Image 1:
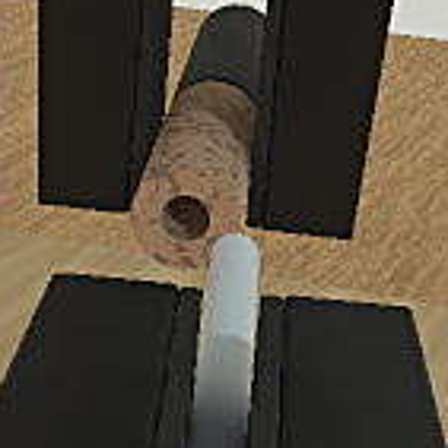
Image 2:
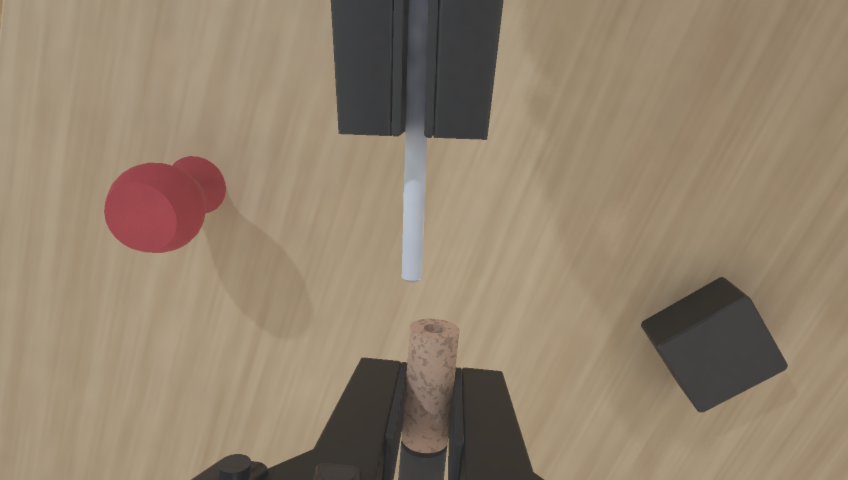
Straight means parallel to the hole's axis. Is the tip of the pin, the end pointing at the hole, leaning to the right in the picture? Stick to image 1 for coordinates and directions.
No
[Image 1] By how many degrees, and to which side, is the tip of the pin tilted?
3° to the left
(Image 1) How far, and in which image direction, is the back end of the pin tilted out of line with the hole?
3° to the right
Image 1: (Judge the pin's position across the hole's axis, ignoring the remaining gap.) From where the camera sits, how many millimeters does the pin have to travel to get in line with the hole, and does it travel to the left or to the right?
5.3 mm, to the left
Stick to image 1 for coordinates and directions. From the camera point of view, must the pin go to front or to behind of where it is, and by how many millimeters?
To behind, 2.8 mm
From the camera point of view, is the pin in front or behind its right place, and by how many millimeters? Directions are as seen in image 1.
In front, 2.8 mm
